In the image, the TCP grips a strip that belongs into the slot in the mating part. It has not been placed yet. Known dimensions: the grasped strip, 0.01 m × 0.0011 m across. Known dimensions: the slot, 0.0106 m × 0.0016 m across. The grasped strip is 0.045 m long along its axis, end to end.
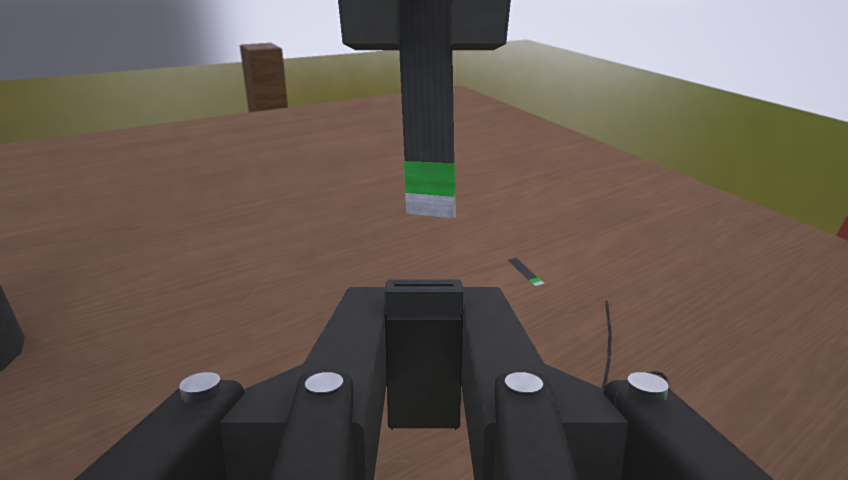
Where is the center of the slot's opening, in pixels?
(424,284)

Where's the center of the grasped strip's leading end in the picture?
(430,215)

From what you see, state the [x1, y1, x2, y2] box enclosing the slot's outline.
[394, 282, 453, 285]

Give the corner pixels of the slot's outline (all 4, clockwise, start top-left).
(395,282), (452,282), (453,285), (394,285)

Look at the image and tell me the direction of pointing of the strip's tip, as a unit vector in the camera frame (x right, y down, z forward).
[0.04, 0.95, 0.30]

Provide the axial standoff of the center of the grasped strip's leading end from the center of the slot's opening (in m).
0.0112 m

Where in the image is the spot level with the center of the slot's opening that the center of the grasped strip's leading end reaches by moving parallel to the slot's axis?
(430,271)

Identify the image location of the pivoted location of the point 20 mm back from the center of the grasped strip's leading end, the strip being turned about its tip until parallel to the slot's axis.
(431,104)

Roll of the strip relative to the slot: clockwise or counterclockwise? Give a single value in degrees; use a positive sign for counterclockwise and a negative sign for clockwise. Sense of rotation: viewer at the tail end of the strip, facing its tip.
-30

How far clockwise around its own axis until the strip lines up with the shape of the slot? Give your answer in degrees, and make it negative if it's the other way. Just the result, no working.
-30

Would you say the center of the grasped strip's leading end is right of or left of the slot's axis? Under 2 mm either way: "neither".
neither

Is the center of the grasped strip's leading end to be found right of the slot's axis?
yes

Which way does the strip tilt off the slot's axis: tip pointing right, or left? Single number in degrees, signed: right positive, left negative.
+2

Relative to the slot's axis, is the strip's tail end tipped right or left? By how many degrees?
left, 2 degrees

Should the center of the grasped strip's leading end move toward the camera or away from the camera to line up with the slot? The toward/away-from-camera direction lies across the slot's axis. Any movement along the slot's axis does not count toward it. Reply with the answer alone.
toward
